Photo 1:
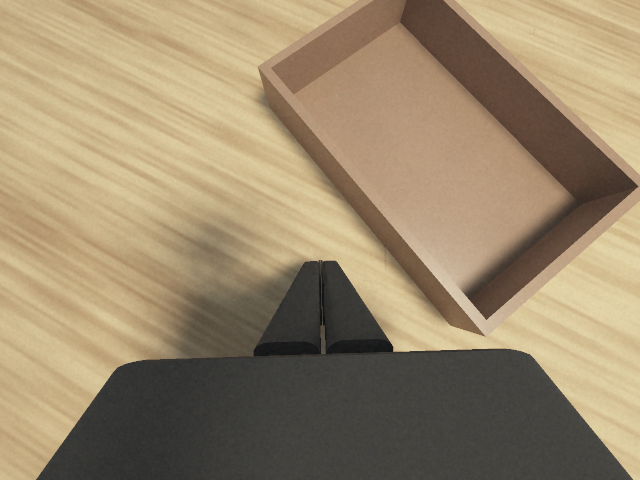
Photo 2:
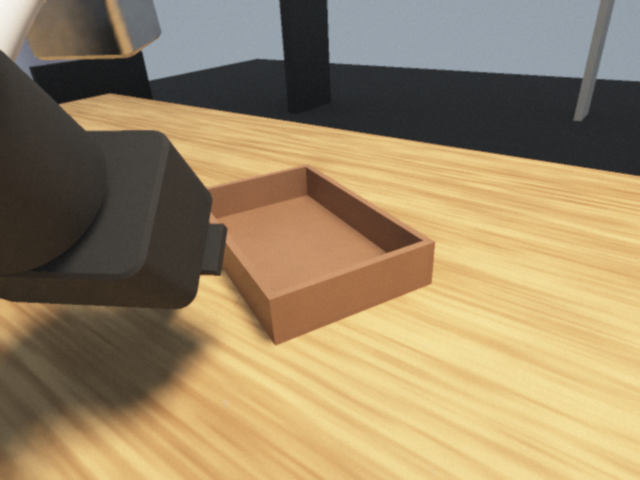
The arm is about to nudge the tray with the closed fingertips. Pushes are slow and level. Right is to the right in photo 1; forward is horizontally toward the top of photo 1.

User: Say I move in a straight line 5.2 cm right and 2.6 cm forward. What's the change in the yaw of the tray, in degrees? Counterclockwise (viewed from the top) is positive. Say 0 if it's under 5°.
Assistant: 19

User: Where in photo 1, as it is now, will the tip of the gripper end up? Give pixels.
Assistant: [441, 203]

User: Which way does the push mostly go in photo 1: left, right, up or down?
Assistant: right
